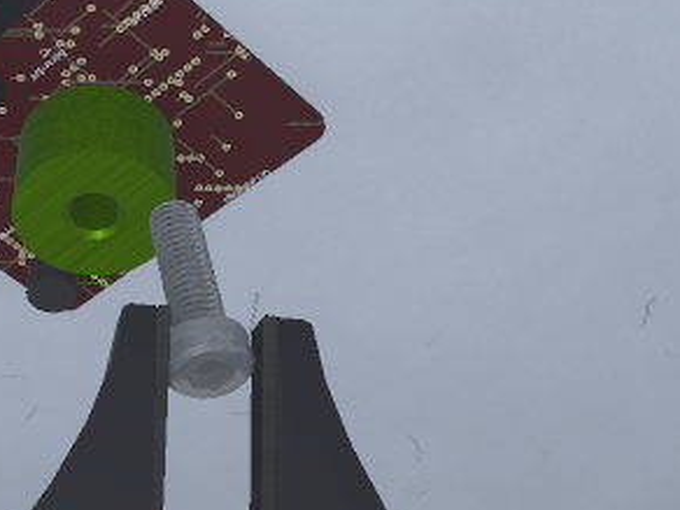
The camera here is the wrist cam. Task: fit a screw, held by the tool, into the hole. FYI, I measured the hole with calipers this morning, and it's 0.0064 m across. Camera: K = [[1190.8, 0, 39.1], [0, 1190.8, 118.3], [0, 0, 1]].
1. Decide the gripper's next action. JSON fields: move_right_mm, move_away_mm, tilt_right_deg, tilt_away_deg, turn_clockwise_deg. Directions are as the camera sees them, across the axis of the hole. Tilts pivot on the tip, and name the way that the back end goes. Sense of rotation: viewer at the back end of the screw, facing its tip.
{"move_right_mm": -9.5, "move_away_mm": 7.3, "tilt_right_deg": -8, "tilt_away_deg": -5, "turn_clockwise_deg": 0}
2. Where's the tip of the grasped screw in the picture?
(173, 216)
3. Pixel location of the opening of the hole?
(94, 215)
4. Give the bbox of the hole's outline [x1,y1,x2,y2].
[69, 196, 119, 234]
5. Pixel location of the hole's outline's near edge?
(93, 196)
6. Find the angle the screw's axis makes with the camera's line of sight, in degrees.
47.8
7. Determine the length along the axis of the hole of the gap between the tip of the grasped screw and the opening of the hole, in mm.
8
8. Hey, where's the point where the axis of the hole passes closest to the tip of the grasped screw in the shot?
(92, 262)
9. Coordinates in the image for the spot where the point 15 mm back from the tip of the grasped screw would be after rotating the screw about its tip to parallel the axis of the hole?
(177, 311)
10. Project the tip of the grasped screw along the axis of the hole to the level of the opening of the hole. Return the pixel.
(171, 171)
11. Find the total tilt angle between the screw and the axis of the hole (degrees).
9.7
